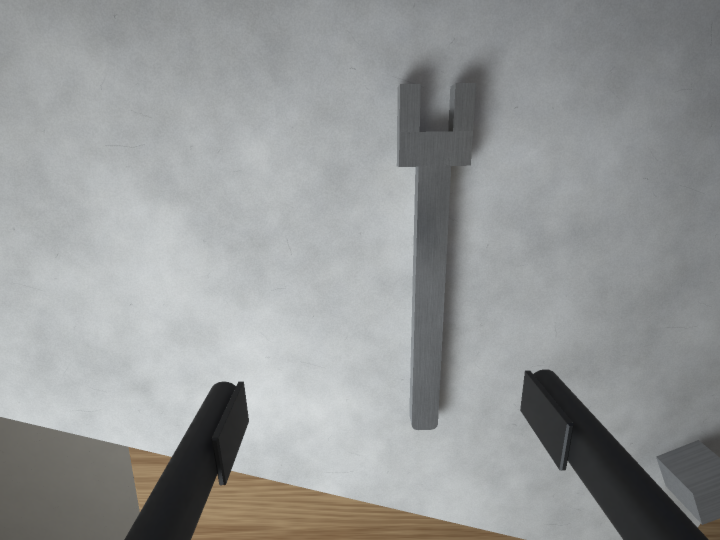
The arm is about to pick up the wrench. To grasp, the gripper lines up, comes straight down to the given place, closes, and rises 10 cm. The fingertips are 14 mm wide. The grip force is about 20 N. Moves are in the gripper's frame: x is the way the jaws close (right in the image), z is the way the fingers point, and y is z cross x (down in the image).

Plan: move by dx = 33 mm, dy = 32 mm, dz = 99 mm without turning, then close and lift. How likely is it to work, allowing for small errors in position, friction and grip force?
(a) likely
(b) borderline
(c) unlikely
b

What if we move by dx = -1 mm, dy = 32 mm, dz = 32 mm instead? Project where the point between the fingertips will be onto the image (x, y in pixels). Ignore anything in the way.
(376, 417)

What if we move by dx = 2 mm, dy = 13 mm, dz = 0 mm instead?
(392, 432)

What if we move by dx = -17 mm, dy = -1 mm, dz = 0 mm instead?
(328, 395)

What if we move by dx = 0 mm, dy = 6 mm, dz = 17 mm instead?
(380, 379)

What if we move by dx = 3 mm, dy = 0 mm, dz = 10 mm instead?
(392, 376)

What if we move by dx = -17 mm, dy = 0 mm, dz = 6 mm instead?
(329, 385)

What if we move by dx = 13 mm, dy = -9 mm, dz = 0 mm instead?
(430, 366)

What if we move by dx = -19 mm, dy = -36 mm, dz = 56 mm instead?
(327, 239)
